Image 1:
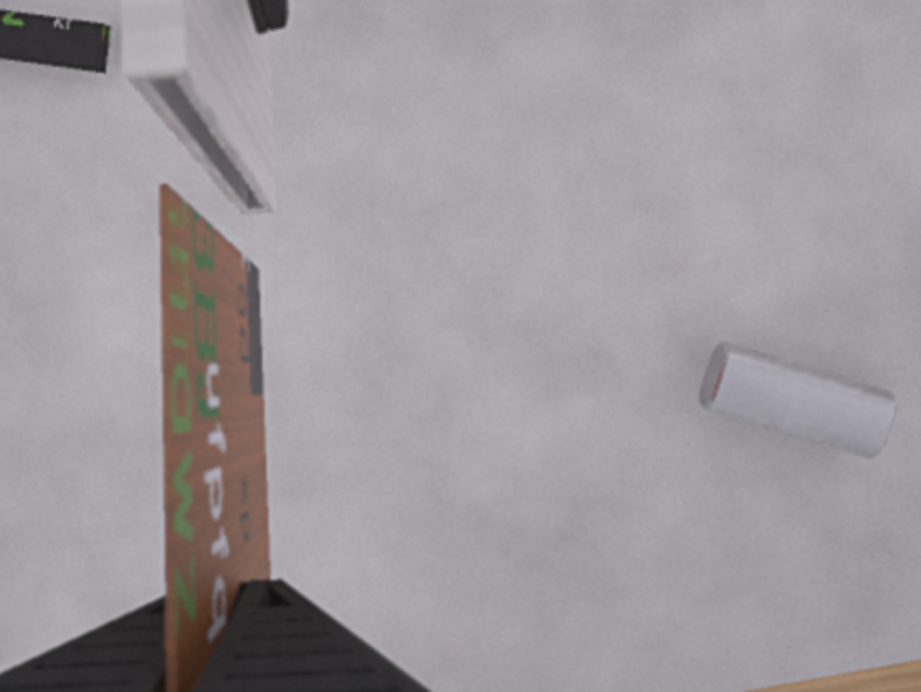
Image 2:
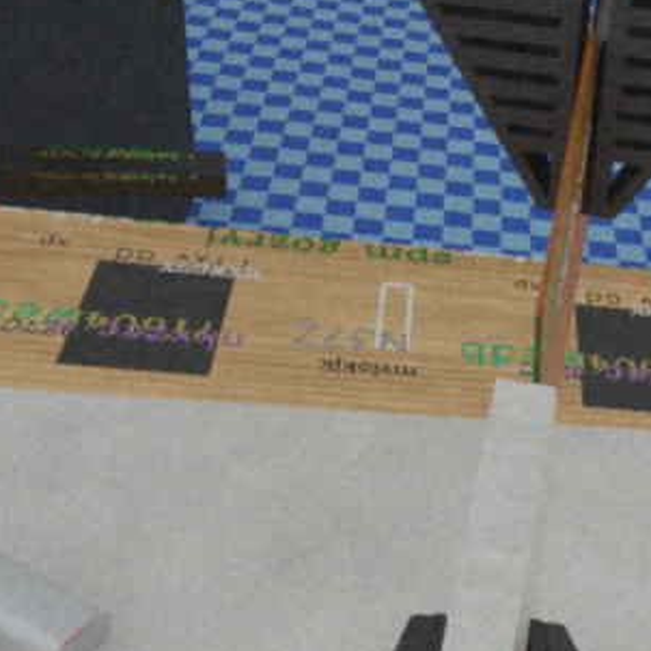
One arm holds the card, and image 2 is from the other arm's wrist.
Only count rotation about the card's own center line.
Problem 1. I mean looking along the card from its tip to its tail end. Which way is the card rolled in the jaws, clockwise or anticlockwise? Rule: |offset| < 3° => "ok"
ok
